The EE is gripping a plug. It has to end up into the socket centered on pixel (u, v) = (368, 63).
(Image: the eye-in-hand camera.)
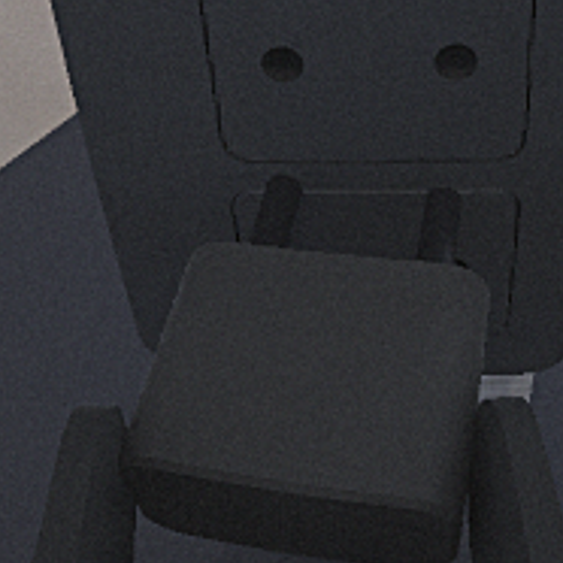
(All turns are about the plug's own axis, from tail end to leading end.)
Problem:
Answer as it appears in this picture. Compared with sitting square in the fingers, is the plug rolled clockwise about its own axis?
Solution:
No
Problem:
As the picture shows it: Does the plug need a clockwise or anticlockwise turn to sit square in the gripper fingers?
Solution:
Clockwise
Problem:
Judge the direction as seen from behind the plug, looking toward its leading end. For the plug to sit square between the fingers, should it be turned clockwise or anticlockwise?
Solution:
Clockwise
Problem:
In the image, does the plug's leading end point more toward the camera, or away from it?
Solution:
Away
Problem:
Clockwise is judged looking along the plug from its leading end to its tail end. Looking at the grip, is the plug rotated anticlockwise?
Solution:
No
